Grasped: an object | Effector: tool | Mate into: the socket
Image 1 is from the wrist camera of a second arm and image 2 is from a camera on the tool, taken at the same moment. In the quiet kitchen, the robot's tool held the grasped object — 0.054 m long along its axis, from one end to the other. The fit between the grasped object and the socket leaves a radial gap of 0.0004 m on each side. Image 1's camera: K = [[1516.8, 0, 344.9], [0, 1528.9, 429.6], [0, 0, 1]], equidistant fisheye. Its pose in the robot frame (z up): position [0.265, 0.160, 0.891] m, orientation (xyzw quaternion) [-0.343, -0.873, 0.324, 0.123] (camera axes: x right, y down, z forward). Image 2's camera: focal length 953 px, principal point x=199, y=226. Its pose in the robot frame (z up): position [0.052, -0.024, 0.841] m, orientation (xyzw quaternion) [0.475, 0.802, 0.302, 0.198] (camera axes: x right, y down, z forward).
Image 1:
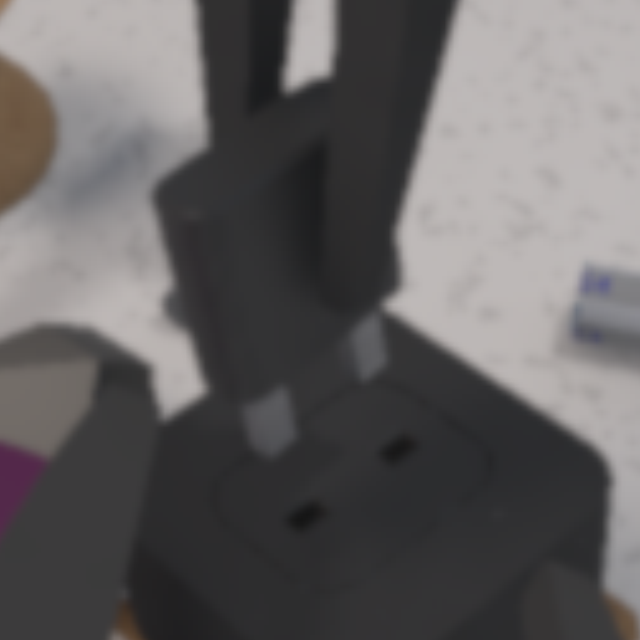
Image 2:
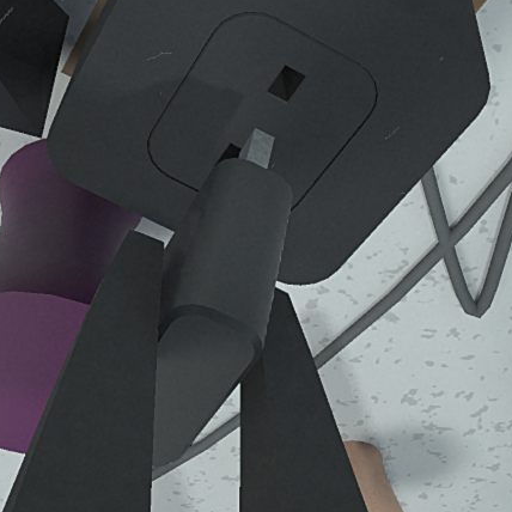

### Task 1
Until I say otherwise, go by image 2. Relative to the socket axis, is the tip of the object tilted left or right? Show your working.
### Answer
Tip at x=232, y=183
50 mm back along its center line: x=177, y=378
If it were straight, that would be at x=203, y=381
The difference has a component of 26.0 px left
At about 6.56 px/mm, that's 26.0 / 6.56 = 4.0 mm
Its back end leans asin(4.0 / 50) = 5° that way, so its tip points right
So: Right
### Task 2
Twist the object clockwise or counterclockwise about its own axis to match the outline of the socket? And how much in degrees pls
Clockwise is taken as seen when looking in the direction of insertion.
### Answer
4° clockwise
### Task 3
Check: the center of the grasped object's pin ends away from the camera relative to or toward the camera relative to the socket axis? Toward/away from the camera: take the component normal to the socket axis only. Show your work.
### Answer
Image 2: tip at x=232, y=183, socket at x=258, y=124
Image 1: tip at x=321, y=406, socket at x=352, y=479
Let g be the gap along the axis, d the offset away from image 2's camera, and s the offset to the right in image 2
s ≈ -3.5 mm
In image 2 it looks 11.9 mm out along the axis: 0.55 g + 0.83 d + 0.01 s = 11.9
In image 1 it looks 12.7 mm out along the axis: 0.68 g - 0.65 d - 0.34 s = 12.7
Solving: g = 18.8 mm, d = 1.9 mm
So: Away
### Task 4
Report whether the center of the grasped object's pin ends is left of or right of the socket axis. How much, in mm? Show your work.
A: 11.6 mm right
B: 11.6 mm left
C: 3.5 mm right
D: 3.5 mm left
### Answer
Tip at x=232, y=183, socket at x=258, y=124
Gap along the axis ≈ 18.7 mm
Pushed straight in, it lands at x=240, y=129
Its miss has a component of 17.1 px left
Scale that way ≈ 4.85 px/mm
Offset = 17.1 / 4.85 = 3.5 mm
So: D
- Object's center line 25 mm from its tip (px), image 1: x=296, y=290
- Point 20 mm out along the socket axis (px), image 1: x=344, y=398
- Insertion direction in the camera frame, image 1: [0.07, 0.70, 0.71]
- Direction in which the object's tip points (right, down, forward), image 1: [0.14, 0.71, 0.69]
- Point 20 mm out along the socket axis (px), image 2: x=251, y=182
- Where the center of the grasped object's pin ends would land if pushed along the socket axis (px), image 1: x=330, y=482
